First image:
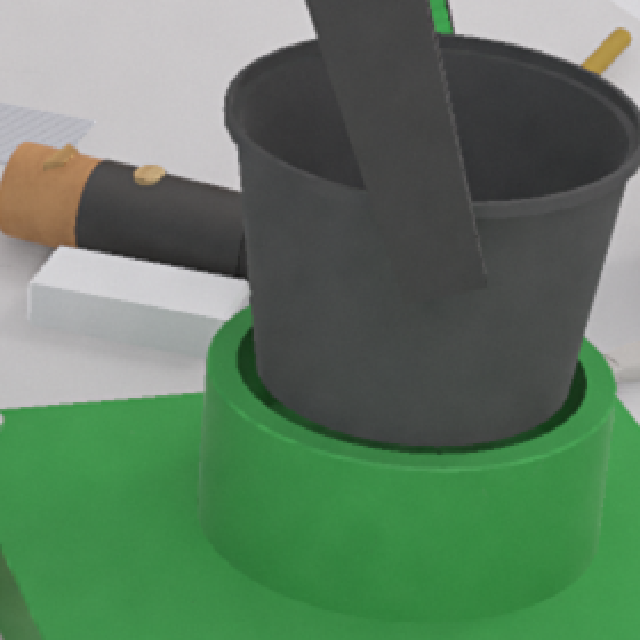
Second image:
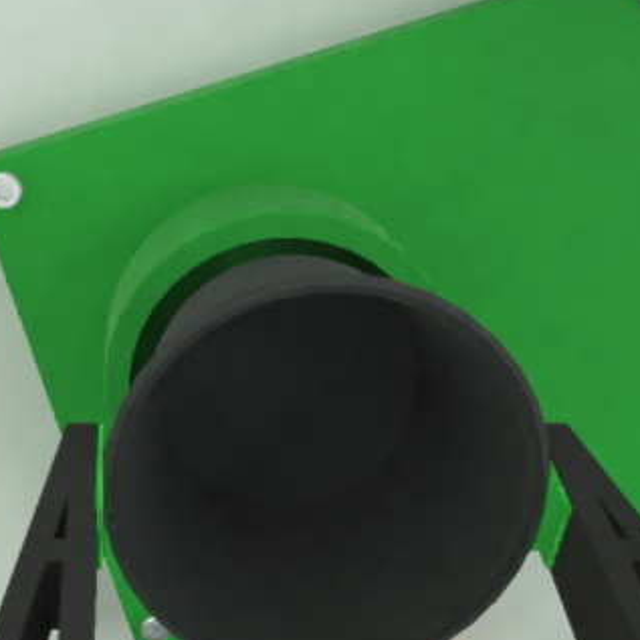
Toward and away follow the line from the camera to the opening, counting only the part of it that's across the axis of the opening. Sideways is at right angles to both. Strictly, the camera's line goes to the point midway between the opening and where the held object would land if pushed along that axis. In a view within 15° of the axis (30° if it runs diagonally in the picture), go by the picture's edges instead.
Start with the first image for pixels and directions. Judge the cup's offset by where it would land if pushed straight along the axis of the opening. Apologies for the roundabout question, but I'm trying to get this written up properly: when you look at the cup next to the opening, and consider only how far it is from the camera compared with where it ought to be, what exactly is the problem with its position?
It's too close to the camera
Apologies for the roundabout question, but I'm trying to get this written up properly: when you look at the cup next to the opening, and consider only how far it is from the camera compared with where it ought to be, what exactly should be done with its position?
Move it farther from the camera
